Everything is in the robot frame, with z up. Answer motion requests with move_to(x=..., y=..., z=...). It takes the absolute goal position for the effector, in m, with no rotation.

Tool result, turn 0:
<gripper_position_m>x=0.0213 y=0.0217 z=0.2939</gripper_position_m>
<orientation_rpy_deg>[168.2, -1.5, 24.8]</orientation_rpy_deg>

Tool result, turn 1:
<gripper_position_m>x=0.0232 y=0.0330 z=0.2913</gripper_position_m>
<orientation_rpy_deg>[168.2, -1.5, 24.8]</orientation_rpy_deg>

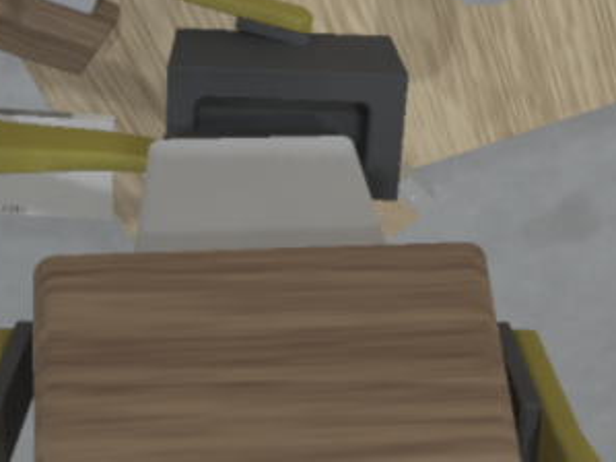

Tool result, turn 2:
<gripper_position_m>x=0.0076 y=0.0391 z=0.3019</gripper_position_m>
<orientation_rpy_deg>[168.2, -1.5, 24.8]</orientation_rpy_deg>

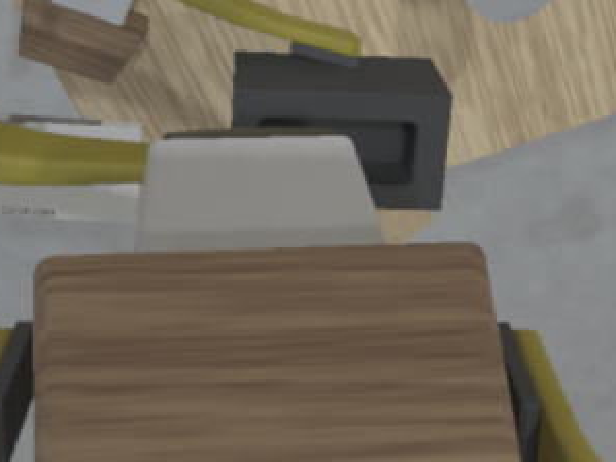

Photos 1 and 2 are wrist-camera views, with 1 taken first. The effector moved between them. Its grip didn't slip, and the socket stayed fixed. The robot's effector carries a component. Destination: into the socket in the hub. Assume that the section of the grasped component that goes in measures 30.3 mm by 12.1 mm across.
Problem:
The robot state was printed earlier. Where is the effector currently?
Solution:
x=0.0076 y=0.0391 z=0.3019

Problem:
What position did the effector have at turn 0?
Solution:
x=0.0213 y=0.0217 z=0.2939

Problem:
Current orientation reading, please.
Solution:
[168.2, -1.5, 24.8]
